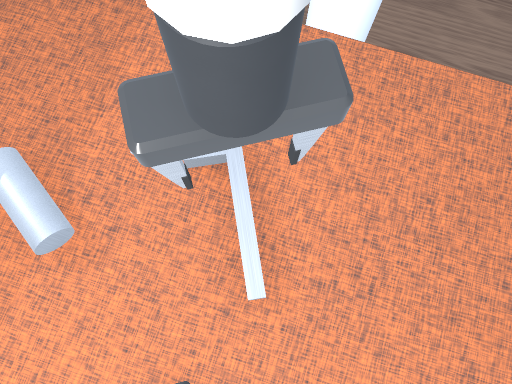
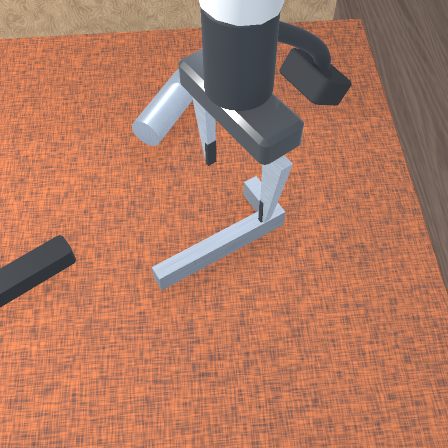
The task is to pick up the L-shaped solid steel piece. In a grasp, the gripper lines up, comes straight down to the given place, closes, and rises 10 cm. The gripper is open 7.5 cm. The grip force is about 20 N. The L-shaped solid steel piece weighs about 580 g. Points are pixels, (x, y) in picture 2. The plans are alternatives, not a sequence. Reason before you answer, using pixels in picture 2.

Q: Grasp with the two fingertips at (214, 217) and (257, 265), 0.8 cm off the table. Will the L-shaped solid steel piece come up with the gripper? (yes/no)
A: Way in: clear.
The fingers overlap it by 1.7 cm from their tips.
Width at the pads: 1.6 cm
Once gripped, the pads press on it about 5° from head-on.
Weight: about 580 g
Center of mass: (229, 234), 0.6 cm horizontally from the middle of where it's gripped
The pads can hold that.
Answer: yes

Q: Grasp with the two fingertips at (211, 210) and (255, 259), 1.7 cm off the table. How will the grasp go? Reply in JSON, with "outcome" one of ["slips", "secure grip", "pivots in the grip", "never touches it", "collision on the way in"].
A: Way in: clear.
The fingers overlap it by 0.7 cm from their tips.
Width at the pads: 1.6 cm
Once gripped, the pads press on it about 5° from head-on.
Weight: about 580 g
Center of mass: (229, 234), 0.6 cm horizontally from the middle of where it's gripped
The pads can hold that.
Answer: {"outcome": "secure grip"}

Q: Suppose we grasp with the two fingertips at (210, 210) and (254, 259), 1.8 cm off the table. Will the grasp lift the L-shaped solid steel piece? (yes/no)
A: Way in: clear.
The fingers overlap it by 0.6 cm from their tips.
Width at the pads: 1.6 cm
Once gripped, the pads press on it about 5° from head-on.
Weight: about 580 g
Center of mass: (229, 234), 0.6 cm horizontally from the middle of where it's gripped
The pads can hold that.
Answer: yes

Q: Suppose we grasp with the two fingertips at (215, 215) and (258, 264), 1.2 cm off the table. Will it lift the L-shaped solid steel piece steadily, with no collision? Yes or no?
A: Way in: clear.
The fingers overlap it by 1.3 cm from their tips.
Width at the pads: 1.6 cm
Once gripped, the pads press on it about 5° from head-on.
Weight: about 580 g
Center of mass: (229, 234), 0.7 cm horizontally from the middle of where it's gripped
The pads can hold that.
Answer: Yes

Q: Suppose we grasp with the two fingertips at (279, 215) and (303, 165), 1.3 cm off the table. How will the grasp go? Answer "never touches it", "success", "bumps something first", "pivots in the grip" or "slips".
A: Way in: a finger hits the L-shaped solid steel piece at (283, 211).
Answer: bumps something first

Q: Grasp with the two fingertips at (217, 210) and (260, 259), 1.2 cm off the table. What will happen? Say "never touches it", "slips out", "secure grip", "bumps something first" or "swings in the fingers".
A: Way in: clear.
The fingers overlap it by 1.2 cm from their tips.
Width at the pads: 1.6 cm
Once gripped, the pads press on it head-on.
Weight: about 580 g
Center of mass: (229, 234), 1.0 cm horizontally from the middle of where it's gripped
The pads can hold that.
Answer: secure grip

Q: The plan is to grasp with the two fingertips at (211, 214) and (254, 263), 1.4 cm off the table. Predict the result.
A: Way in: clear.
The fingers overlap it by 1.0 cm from their tips.
Width at the pads: 1.6 cm
Once gripped, the pads press on it about 5° from head-on.
Weight: about 580 g
Center of mass: (229, 234), 0.6 cm horizontally from the middle of where it's gripped
The pads can hold that.
Answer: It's held firmly, and lifts cleanly.
